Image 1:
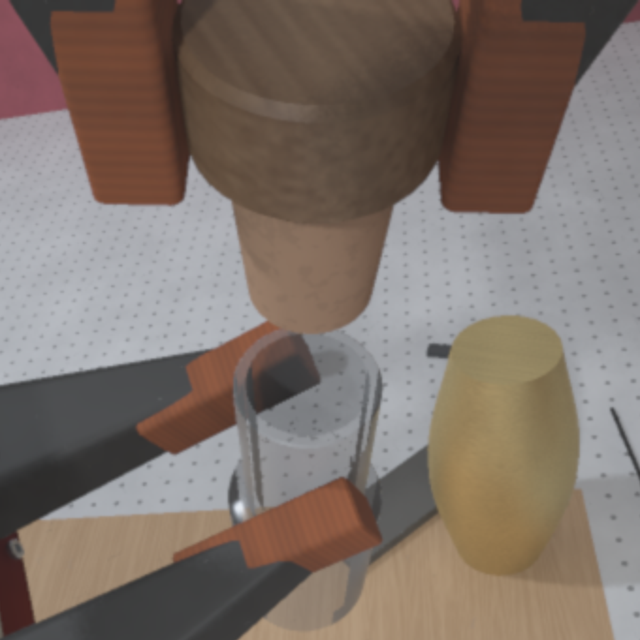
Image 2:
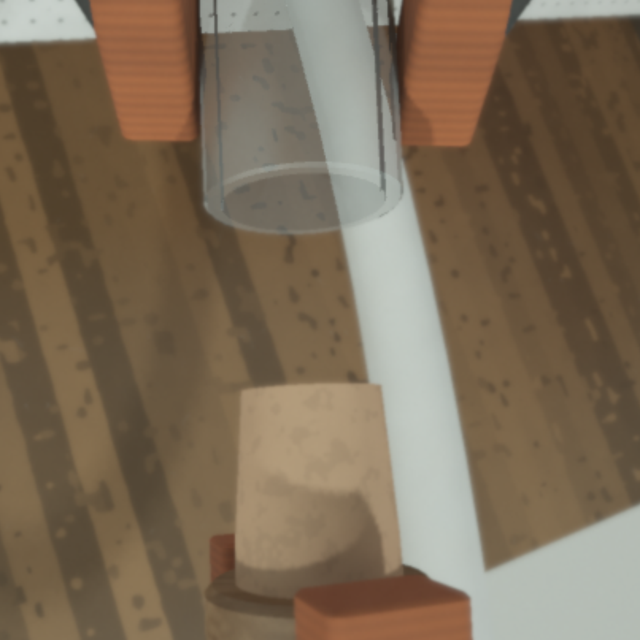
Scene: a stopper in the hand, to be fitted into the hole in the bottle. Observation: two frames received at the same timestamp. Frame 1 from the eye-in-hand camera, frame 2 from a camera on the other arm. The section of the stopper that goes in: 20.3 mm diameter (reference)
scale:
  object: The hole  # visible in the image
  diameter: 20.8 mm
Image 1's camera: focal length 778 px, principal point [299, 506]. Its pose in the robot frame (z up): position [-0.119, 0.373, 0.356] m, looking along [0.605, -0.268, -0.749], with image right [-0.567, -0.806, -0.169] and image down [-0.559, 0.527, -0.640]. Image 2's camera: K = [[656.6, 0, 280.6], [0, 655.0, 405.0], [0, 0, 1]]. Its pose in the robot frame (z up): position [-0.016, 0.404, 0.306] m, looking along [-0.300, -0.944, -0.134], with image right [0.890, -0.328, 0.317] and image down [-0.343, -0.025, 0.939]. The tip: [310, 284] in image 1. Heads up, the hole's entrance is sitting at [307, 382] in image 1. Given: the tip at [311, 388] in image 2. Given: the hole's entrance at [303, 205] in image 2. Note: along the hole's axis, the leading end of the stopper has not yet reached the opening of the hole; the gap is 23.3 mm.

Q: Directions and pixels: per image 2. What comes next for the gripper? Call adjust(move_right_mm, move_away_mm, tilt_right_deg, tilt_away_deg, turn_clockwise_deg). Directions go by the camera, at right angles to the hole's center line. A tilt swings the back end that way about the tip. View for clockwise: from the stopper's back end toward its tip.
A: adjust(0.0, 0.0, 0, 0, 0)
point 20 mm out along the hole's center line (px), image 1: [310, 300]
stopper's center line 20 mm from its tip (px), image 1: [313, 163]
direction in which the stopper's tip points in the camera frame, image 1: [-0.01, 0.45, 0.89]
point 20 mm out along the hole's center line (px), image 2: [309, 362]
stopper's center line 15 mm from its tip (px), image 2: [316, 509]
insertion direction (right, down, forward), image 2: [-0.04, -1.00, 0.04]
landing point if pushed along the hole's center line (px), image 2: [303, 205]
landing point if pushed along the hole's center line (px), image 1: [307, 382]
